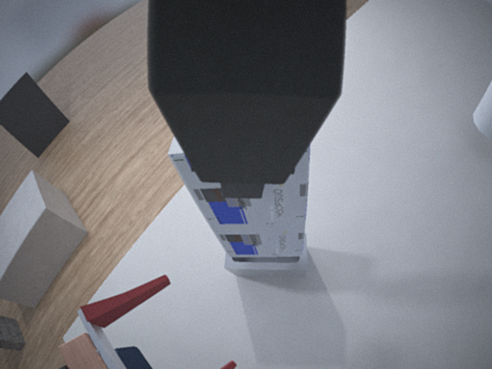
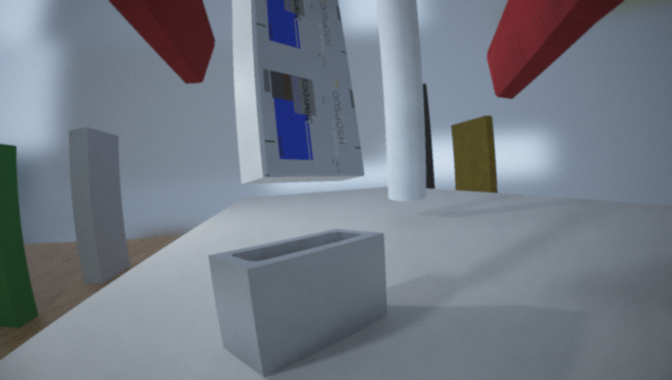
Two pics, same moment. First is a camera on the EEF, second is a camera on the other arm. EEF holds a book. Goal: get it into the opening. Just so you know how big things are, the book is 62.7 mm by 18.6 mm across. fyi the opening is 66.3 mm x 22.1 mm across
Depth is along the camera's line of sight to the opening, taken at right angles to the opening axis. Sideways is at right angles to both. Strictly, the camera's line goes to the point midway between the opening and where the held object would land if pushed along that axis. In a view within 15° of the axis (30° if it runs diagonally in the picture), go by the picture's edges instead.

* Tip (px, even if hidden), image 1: (265, 247)
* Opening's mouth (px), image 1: (265, 251)
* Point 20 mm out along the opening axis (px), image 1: (262, 246)
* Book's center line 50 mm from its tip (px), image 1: (258, 219)
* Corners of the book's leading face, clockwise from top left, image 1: (230, 238), (301, 237), (302, 255), (228, 256)
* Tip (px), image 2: (309, 179)
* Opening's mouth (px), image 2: (301, 244)
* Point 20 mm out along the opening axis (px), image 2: (298, 202)
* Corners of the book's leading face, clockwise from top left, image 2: (242, 183), (264, 177), (364, 175), (341, 180)
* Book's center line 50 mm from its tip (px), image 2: (297, 79)
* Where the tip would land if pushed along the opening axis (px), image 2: (314, 243)
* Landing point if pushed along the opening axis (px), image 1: (269, 255)
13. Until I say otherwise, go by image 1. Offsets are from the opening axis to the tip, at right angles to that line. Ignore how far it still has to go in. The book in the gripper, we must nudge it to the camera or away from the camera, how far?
Away from the camera, 5.7 mm.
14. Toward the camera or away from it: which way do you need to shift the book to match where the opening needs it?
Away
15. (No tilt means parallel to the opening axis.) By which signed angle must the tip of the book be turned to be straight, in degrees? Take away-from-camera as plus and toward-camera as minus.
+5°
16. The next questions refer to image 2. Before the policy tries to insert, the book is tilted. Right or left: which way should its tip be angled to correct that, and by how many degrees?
Left, 3 degrees
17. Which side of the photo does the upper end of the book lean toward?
The left.
